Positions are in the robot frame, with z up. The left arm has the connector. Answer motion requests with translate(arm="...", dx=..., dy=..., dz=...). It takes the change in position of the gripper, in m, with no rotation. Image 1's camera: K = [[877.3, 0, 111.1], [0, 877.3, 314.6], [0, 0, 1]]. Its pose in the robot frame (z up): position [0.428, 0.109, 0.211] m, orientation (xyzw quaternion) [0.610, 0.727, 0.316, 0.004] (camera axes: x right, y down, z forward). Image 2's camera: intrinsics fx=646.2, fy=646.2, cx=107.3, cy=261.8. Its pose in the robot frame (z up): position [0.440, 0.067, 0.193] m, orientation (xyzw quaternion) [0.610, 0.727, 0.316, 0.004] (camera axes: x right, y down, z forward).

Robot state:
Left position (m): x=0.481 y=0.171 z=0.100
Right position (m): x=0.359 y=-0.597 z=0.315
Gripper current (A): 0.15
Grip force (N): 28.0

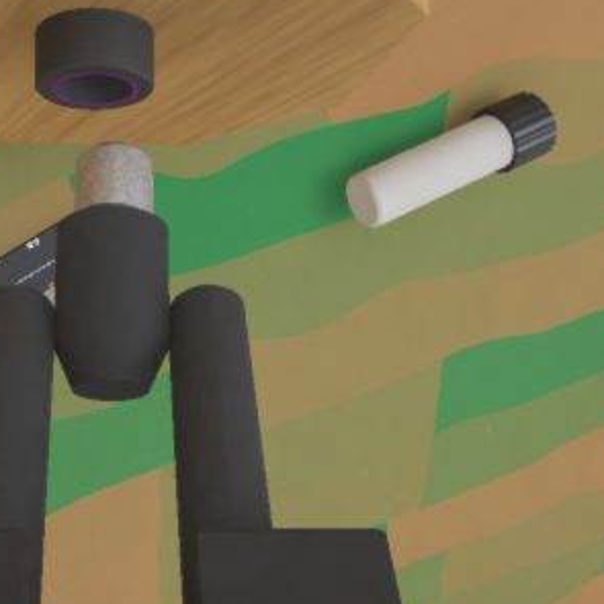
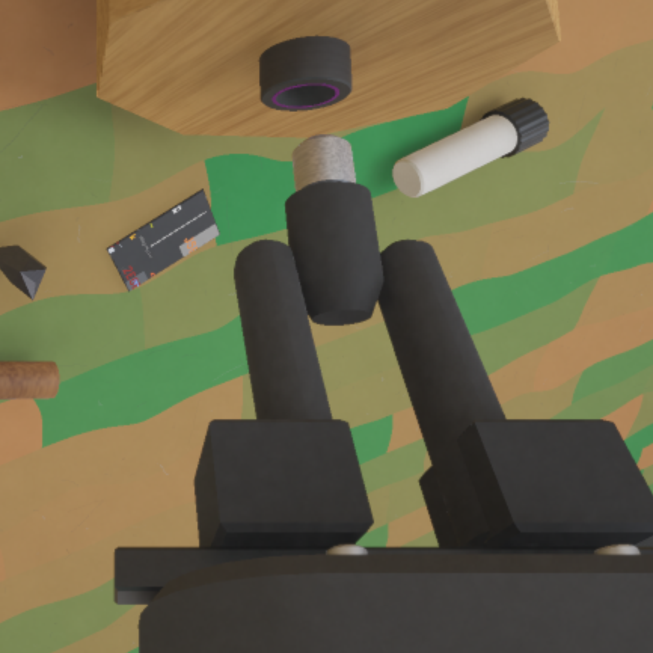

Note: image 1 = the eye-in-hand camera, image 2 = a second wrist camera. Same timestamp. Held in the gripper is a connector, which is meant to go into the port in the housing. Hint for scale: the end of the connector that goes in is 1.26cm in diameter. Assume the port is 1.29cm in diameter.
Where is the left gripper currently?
x=0.481 y=0.171 z=0.100
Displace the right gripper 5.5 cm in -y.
translate(arm="right", dx=0.000, dy=-0.055, dz=0.000)
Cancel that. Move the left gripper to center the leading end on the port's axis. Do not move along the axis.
translate(arm="left", dx=0.000, dy=-0.003, dz=0.000)
